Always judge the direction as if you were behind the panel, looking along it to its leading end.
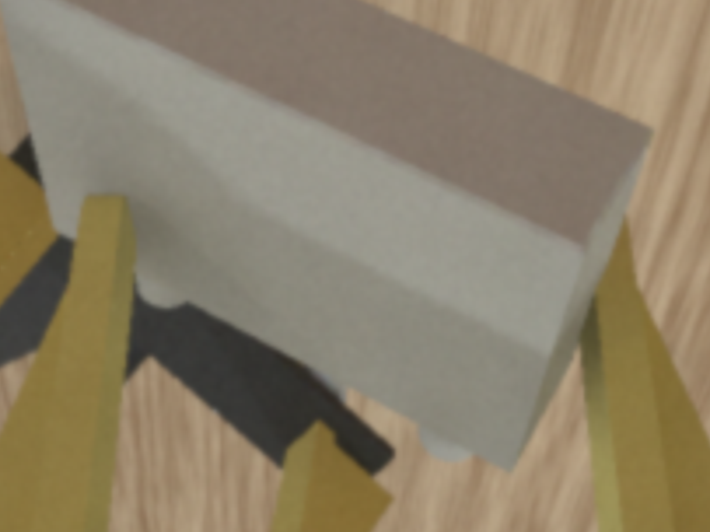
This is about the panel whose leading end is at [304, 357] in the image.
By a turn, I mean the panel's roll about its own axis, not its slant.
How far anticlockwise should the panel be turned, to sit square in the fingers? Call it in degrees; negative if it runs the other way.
30

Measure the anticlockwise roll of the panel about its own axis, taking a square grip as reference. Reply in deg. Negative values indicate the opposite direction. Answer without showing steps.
-30
